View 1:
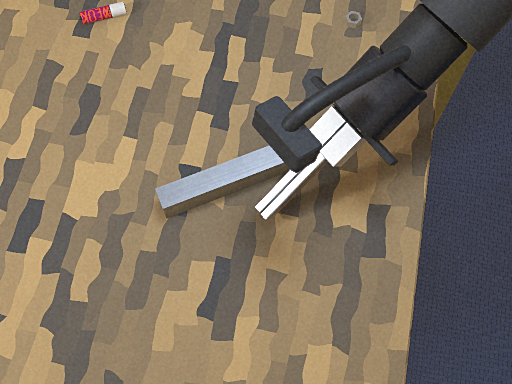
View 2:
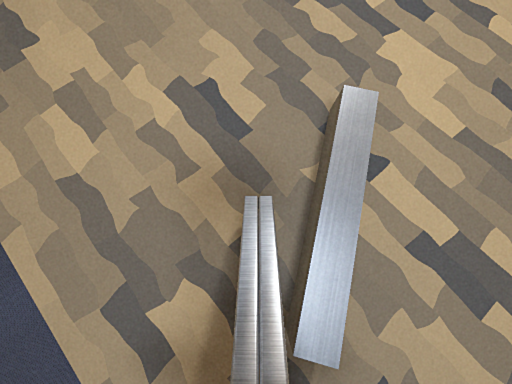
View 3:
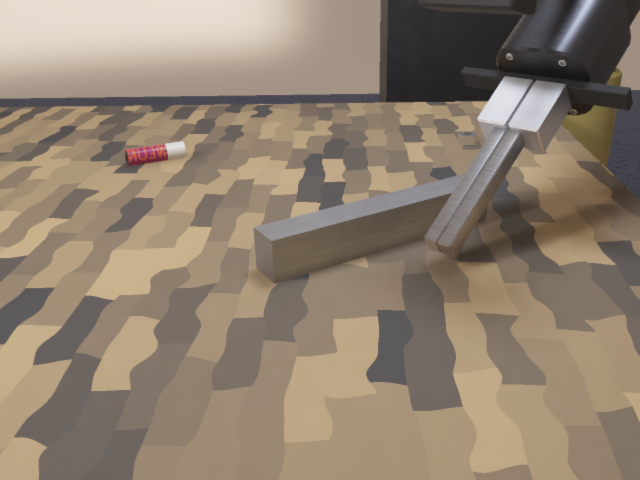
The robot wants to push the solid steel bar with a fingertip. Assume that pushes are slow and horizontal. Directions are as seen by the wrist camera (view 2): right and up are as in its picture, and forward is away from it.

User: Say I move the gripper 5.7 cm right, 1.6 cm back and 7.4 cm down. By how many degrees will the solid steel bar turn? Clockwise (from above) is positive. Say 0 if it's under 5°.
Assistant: -26

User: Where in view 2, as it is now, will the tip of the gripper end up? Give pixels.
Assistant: (359, 334)

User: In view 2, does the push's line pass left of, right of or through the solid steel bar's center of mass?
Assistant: Left of it
